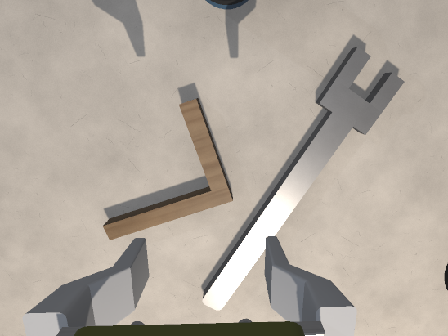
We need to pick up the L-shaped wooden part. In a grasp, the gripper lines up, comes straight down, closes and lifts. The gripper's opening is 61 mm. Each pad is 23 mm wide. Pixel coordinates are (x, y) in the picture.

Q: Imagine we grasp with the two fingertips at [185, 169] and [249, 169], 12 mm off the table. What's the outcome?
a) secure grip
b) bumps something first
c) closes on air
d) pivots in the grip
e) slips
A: a
